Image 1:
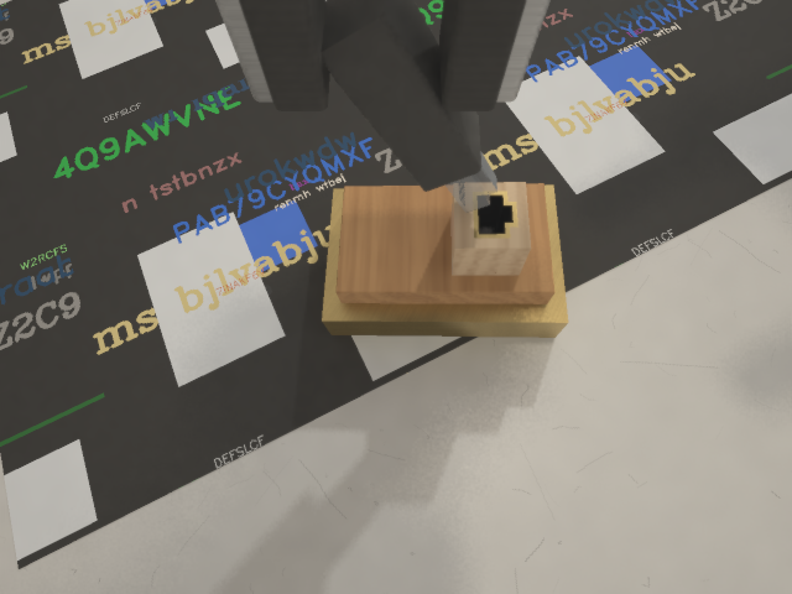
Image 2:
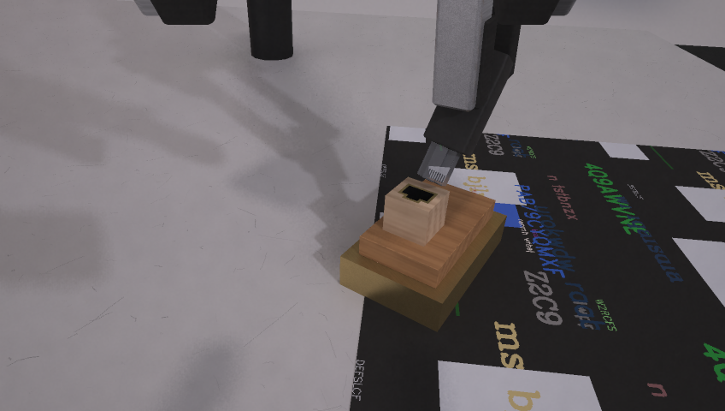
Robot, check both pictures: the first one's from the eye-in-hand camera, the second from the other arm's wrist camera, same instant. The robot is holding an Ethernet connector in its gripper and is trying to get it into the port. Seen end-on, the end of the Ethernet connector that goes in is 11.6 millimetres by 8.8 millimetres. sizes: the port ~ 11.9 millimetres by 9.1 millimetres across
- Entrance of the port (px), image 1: (491, 214)
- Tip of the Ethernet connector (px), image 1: (477, 191)
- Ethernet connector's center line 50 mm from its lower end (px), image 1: (368, 29)
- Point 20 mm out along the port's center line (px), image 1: (501, 168)
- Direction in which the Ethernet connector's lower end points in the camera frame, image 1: [0.53, 0.43, 0.73]
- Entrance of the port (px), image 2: (417, 193)
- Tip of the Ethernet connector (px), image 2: (431, 180)
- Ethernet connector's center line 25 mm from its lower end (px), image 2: (457, 124)
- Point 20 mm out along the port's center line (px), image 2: (423, 150)
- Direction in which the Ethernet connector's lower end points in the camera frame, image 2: [-0.39, 0.90, 0.20]
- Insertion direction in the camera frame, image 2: [-0.04, 0.84, 0.55]
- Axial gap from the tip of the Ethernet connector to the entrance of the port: 5.5 mm
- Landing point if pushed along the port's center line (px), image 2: (429, 191)
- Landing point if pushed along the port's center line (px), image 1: (475, 203)

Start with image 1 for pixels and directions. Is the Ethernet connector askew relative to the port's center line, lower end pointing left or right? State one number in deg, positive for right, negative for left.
+29

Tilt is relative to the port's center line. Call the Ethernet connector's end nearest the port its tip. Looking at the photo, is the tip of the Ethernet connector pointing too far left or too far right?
It's pointing too far right.

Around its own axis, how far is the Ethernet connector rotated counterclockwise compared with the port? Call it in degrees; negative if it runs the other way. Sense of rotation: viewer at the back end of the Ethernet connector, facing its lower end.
+2

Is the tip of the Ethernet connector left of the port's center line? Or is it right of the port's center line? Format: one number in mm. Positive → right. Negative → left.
-4.7

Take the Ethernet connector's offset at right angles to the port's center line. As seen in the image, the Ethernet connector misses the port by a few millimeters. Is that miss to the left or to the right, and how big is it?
To the left, 4.7 mm

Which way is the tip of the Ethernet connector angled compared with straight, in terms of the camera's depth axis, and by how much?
Toward the camera, 2°

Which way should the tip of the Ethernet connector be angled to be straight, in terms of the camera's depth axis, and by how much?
Away from the camera, 2°

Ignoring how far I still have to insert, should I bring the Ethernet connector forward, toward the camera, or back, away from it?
I should bring it forward.
